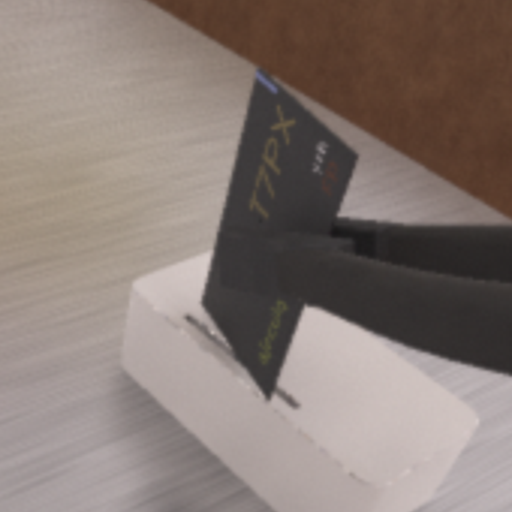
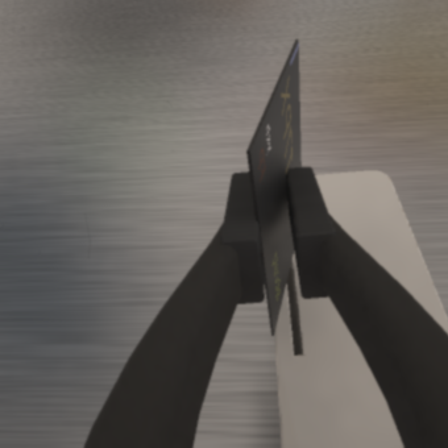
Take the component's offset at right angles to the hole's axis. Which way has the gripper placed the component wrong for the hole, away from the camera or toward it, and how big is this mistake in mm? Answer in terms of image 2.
Away from the camera, 3.7 mm.

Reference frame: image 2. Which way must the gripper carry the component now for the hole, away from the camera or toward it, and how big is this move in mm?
Toward the camera, 3.7 mm.

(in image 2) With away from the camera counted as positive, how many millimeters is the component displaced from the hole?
3.7 mm

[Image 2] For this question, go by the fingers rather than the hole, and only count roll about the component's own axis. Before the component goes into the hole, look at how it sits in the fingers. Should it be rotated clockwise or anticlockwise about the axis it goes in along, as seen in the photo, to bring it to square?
It should be rotated anticlockwise.

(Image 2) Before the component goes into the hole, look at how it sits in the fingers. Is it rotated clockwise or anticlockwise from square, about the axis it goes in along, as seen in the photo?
It's rotated clockwise from square.

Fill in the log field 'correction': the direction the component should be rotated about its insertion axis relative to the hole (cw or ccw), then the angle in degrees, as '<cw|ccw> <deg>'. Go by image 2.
ccw 17

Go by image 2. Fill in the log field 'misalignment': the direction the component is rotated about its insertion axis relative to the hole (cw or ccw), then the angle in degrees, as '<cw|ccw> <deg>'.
cw 17
